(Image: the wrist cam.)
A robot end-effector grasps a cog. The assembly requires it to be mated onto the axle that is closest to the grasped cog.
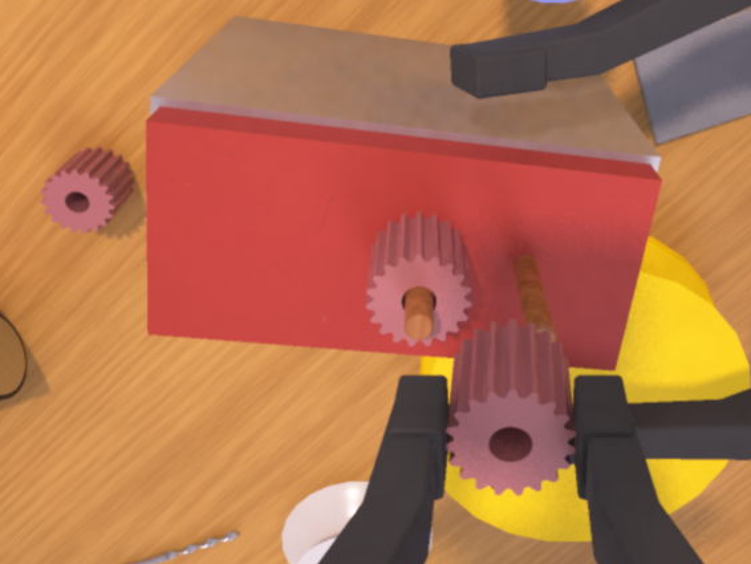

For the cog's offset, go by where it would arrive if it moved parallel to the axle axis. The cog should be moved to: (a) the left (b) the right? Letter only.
b

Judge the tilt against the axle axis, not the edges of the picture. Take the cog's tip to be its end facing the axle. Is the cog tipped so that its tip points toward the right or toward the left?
Its tip points toward the right.

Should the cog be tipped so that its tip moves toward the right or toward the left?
Its tip should move toward the left.

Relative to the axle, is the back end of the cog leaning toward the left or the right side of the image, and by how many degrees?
Toward the left side, 5 degrees

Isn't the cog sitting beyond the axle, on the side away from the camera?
No

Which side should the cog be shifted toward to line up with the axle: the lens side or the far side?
the far side
